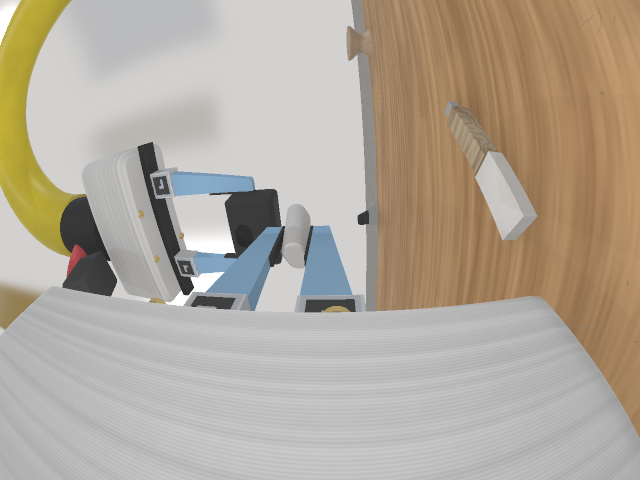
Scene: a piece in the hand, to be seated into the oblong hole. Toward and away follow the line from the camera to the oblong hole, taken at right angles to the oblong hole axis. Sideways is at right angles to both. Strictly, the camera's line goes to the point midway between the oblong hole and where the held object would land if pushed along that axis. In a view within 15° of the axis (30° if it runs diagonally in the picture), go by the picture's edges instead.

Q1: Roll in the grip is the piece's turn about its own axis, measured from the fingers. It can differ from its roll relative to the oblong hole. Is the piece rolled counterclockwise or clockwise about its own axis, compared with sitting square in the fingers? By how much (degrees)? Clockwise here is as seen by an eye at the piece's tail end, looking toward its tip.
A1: 27° counterclockwise
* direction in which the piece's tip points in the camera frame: [-0.04, -0.56, 0.83]
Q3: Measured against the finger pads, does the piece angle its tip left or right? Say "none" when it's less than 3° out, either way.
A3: left
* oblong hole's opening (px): (244, 236)
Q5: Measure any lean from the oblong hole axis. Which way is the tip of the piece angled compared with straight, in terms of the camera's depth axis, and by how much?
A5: Toward the camera, 3°
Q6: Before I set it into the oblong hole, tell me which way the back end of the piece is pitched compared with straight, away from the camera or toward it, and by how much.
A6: Away from the camera by 3°
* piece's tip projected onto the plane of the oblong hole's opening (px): (299, 211)
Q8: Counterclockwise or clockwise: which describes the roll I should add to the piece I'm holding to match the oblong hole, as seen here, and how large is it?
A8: Clockwise, 28°.
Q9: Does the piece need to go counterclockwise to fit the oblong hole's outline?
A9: No
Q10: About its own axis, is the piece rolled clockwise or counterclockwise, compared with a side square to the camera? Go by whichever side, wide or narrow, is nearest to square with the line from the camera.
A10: counterclockwise
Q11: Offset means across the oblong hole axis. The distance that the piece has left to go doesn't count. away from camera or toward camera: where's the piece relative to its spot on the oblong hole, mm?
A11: toward camera, 27 mm
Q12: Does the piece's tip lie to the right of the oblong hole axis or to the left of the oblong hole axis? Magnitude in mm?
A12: 23 mm right
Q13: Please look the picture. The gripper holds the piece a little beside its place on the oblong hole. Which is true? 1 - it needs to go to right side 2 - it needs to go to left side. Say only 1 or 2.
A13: 2
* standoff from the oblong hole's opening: 3 mm
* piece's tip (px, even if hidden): (298, 214)
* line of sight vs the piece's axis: 28°
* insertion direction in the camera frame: [0.01, -0.49, 0.87]
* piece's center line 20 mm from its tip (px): (297, 235)
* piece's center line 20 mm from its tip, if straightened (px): (295, 232)
